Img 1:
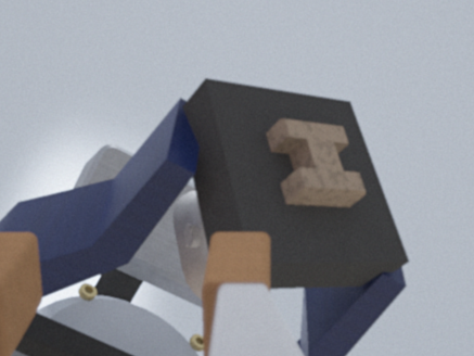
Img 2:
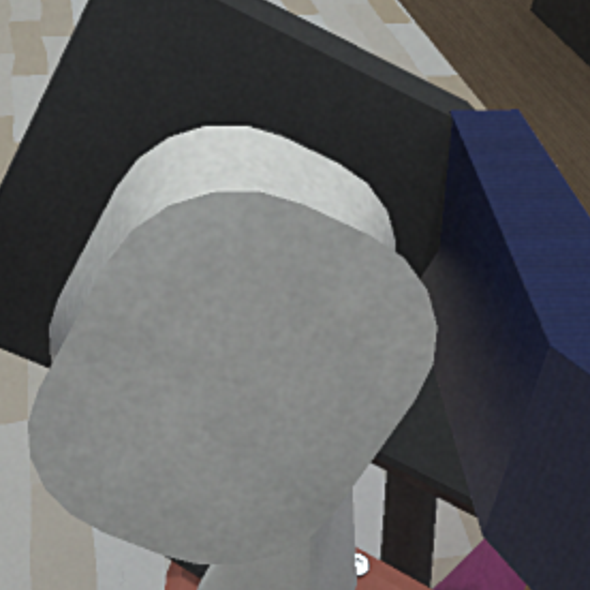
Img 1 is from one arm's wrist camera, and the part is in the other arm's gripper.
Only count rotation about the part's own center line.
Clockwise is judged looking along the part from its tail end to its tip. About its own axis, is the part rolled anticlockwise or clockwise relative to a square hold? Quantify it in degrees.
27° clockwise

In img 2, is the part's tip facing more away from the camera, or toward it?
Away

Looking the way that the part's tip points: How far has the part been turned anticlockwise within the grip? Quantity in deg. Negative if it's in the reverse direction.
-27
